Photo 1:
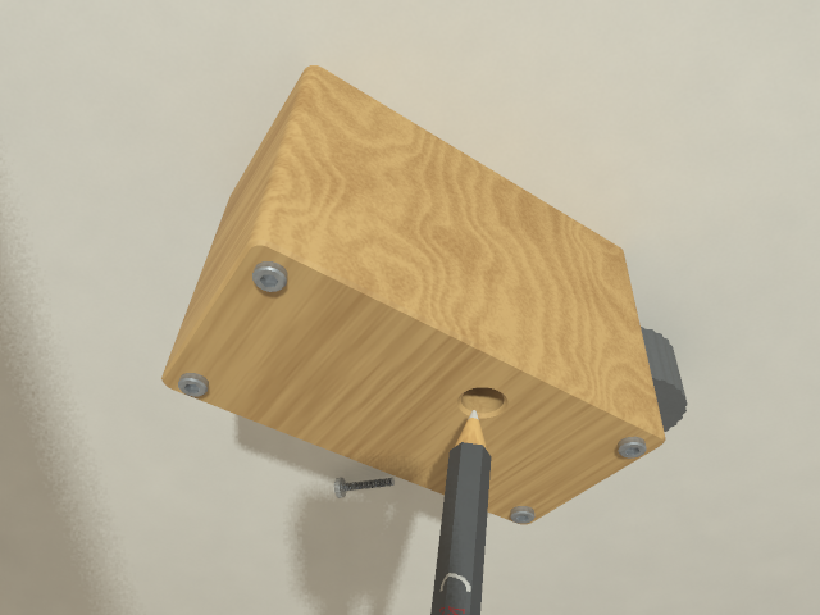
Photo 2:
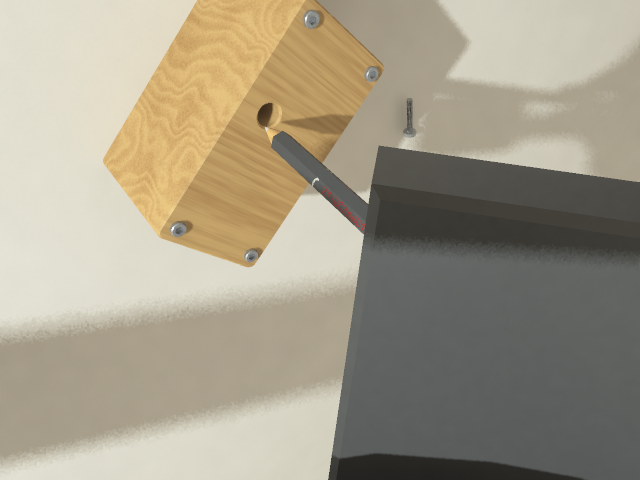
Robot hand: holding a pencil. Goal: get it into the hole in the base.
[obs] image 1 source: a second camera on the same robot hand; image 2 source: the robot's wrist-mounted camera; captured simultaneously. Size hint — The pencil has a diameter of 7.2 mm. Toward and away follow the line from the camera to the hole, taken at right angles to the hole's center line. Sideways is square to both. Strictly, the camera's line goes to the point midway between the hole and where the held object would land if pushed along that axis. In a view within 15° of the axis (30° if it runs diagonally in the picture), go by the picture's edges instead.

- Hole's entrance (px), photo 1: [482, 403]
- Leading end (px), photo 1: [474, 411]
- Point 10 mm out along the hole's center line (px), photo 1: [483, 448]
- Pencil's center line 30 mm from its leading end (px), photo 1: [459, 572]
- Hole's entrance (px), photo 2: [269, 115]
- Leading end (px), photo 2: [266, 127]
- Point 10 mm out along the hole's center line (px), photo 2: [285, 127]
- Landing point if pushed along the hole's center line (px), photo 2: [258, 122]
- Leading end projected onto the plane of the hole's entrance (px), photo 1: [474, 390]

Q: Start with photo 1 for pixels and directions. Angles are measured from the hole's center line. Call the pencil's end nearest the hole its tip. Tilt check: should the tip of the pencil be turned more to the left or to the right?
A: left

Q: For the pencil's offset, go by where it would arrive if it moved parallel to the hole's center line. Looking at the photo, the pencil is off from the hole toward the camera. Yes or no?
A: Yes

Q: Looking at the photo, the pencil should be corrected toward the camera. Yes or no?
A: No

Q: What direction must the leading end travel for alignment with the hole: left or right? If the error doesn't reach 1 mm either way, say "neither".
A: Right

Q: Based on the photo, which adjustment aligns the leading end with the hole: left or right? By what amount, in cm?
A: Right, 0.15 cm
